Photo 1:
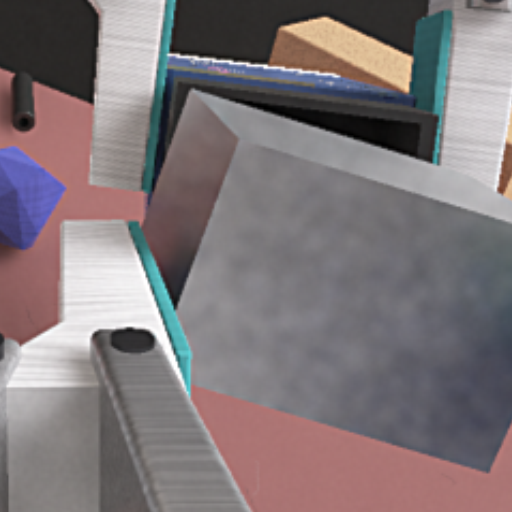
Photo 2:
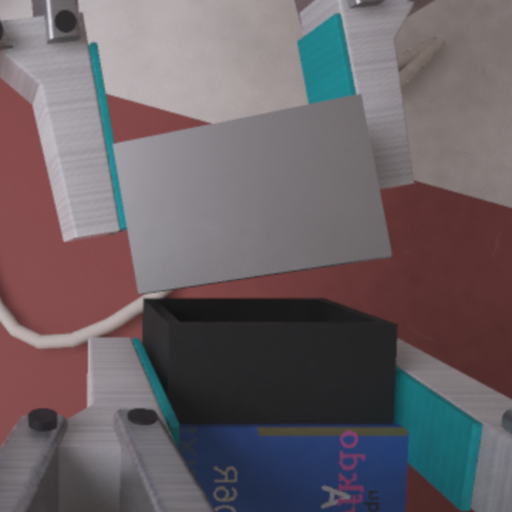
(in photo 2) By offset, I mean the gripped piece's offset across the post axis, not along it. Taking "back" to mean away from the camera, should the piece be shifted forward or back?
forward
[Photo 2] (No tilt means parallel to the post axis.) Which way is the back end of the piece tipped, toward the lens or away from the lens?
Away from the lens
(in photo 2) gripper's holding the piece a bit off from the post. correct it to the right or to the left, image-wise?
to the right
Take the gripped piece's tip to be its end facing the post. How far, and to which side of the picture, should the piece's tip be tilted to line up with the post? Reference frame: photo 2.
11° to the left
